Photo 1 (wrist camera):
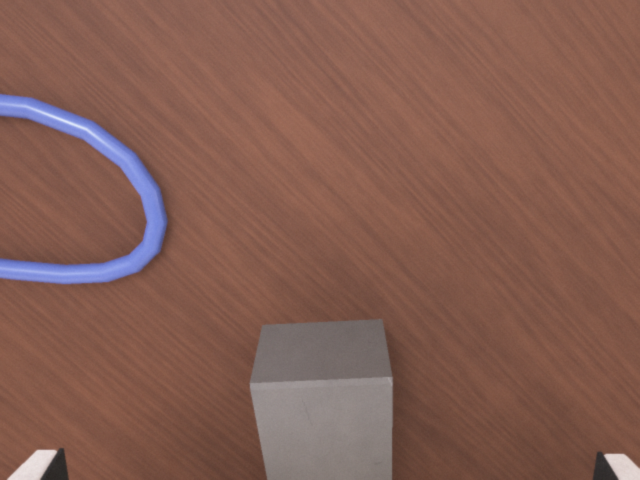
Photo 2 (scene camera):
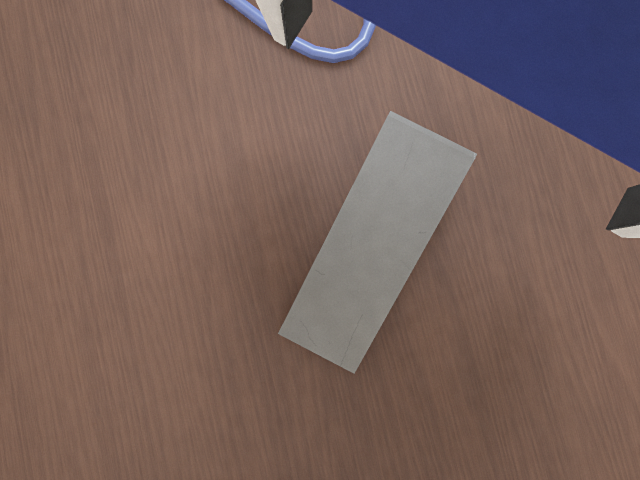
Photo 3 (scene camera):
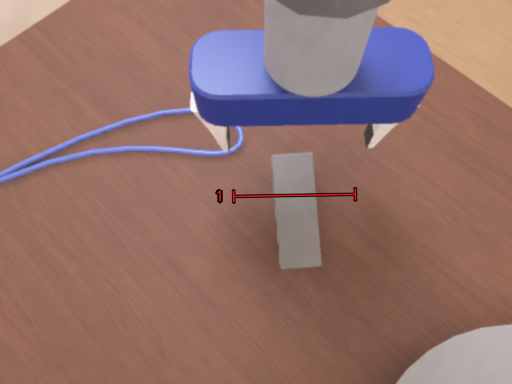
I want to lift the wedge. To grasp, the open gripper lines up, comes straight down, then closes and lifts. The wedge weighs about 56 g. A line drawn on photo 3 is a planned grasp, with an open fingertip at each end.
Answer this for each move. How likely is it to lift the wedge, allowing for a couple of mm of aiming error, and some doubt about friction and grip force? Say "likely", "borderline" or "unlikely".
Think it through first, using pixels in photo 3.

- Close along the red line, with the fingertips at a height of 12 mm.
Open fingertips: (233, 196) and (355, 194)
Way in: clear.
The fingers overlap it by 14 mm from their tips.
Width at the pads: 36 mm
Once gripped, the pads press on it head-on.
Weight: about 56 g
Center of mass: (294, 198), 3 mm horizontally from the middle of where it's gripped
The pads can hold that.
Answer: likely
